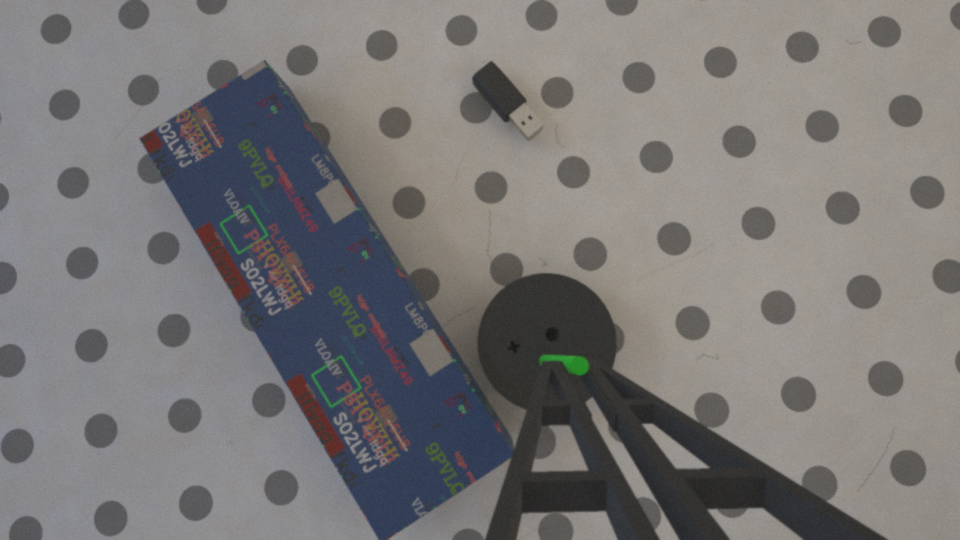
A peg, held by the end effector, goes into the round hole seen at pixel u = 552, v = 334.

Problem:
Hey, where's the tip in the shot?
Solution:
(545, 361)

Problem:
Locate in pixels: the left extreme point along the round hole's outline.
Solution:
(545, 334)

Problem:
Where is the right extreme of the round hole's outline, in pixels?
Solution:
(559, 334)

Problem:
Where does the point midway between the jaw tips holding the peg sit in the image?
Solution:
(570, 367)

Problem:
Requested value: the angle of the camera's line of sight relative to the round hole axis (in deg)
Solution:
6.9

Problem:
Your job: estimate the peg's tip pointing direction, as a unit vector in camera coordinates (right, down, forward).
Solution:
[-0.02, 0.16, 0.99]

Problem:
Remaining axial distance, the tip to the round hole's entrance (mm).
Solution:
Hard to tell when looking along the axis: roughly 0 to 10 mm. A side view would settle it.

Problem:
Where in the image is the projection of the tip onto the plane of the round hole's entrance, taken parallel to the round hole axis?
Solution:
(545, 361)

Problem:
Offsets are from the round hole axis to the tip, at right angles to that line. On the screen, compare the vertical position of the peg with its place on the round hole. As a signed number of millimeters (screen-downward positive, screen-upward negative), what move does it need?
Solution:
-9.7 mm

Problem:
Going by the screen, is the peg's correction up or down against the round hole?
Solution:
The correction is up on the screen.

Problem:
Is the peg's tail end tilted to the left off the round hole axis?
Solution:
No

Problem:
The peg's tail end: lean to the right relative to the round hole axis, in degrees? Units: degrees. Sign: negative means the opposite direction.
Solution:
2.6

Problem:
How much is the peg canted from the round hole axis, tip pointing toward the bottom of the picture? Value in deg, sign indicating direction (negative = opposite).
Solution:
3.9

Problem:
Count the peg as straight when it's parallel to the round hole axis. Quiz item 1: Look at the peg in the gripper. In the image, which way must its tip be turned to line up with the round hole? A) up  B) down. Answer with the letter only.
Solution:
A

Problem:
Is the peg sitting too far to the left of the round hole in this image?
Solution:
Yes
